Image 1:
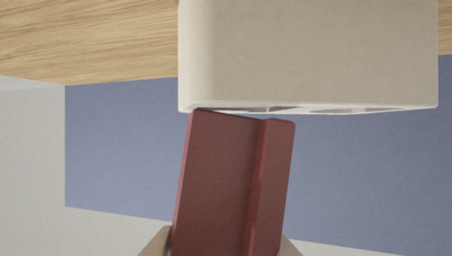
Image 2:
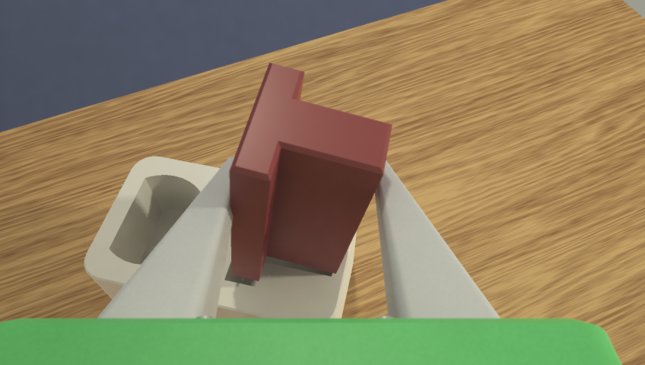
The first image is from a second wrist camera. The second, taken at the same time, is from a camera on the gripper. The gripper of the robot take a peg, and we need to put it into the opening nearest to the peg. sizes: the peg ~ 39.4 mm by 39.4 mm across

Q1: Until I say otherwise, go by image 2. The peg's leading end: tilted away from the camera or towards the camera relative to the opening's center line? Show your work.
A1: Leading end at [292, 242]
50 mm back along its center line: [307, 181]
If it were straight, that would be at [284, 173]
The difference has a component of 9.8 px towards the camera
At about 2.54 px/mm, that's 9.8 / 2.54 = 3.9 mm
Its back end leans asin(3.9 / 50) = 4° that way, so its leading end points away from the camera
Answer: away
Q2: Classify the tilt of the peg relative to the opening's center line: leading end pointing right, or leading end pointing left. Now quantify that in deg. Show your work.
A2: Leading end at [292, 242]
50 mm back along its center line: [307, 181]
If it were straight, that would be at [284, 173]
The difference has a component of 21.3 px right
At about 3.07 px/mm, that's 21.3 / 3.07 = 6.9 mm
Its back end leans asin(6.9 / 50) = 8° that way, so its leading end points left
Answer: left, 8°
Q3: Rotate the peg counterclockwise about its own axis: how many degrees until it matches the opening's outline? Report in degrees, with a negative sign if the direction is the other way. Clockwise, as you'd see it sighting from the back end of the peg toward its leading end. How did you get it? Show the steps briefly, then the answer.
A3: Across its leading end, its midline runs from [249, 231] to [336, 254]
Matched to the opening, that would run from [249, 230] to [336, 255]
So it's rolled about 1° counterclockwise
Answer: -1
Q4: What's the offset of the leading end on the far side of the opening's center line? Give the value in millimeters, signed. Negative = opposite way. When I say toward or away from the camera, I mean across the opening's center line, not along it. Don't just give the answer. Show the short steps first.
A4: Image 2: leading end at [292, 242], opening at [288, 244]
Image 1: leading end at [235, 116], opening at [240, 109]
Let g be the gap along the axis, d the offset away from image 2's camera, and s the offset to the right in image 2
s ≈ 2.1 mm
In image 2 it looks 0.5 mm out along the axis: 0.45 g + 0.89 d - 0.01 s = 0.5
In image 1 it looks 3.2 mm out along the axis: 1.0 g + 0.07 d + 0.01 s = 3.2
Solving: g = 3.3 mm, d = -1.1 mm
Answer: -1.1
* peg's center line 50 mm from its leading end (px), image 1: [219, 230]
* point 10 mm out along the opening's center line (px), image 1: [240, 131]
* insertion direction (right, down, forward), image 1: [0.00, -1.00, 0.01]
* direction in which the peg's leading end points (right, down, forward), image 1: [0.14, -0.99, 0.06]
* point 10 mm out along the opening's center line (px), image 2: [286, 233]
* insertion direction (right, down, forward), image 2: [0.01, 0.55, 0.83]
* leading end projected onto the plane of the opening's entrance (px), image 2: [293, 246]
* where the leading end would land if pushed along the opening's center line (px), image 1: [235, 109]
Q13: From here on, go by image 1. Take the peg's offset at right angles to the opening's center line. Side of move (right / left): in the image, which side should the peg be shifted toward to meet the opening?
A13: Right
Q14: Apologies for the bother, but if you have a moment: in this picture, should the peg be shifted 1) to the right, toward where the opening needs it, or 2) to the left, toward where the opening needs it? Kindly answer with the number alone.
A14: 1
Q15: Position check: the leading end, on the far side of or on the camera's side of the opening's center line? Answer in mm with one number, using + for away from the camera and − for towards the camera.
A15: -0.9
